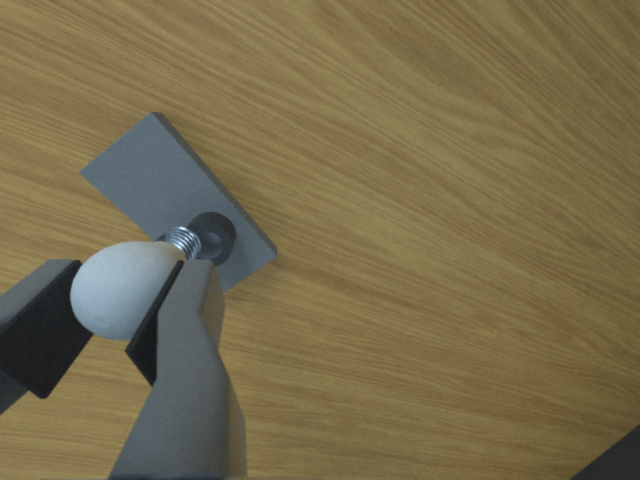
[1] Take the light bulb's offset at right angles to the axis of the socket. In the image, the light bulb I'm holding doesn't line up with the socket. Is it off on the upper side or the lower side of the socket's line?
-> upper

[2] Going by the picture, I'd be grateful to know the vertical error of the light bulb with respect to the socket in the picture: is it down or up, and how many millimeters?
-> Up, 13 mm

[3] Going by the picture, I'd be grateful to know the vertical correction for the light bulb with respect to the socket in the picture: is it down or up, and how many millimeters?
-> Down, 13 mm

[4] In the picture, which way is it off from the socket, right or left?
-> left

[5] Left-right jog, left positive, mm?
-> -1 mm

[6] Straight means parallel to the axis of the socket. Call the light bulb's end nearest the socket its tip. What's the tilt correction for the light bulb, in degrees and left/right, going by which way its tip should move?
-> 7.0° left
